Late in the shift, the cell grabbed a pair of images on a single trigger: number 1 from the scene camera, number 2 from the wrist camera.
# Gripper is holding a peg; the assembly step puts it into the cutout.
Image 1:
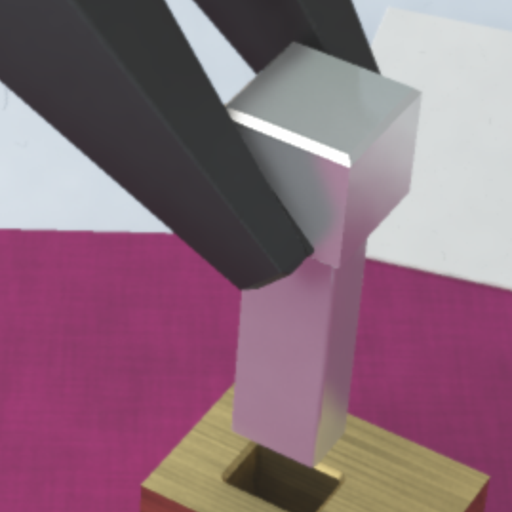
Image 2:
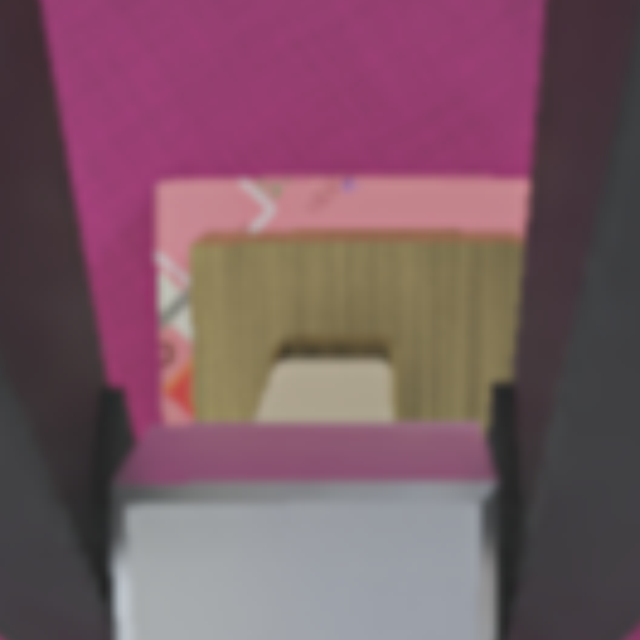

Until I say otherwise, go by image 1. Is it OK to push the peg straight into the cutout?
Yes. It's lined up and straight, so slide it straight in.
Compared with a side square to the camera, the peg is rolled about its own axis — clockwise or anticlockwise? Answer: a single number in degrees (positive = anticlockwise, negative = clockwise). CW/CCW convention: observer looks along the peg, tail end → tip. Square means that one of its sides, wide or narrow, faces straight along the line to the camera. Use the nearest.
-26
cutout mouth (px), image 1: (283, 477)
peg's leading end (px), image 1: (288, 429)
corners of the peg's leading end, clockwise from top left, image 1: (263, 391), (347, 429), (314, 468), (229, 429)
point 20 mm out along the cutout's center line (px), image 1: (291, 388)
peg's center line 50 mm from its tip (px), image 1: (311, 187)
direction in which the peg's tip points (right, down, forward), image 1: [-0.07, 0.81, 0.59]
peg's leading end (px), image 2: (332, 442)
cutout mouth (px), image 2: (335, 421)
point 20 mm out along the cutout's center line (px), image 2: (329, 461)
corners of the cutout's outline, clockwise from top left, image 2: (279, 344), (390, 344), (389, 496), (281, 497)
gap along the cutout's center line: 11 mm
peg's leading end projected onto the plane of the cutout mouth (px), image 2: (335, 421)
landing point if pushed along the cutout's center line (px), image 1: (283, 477)
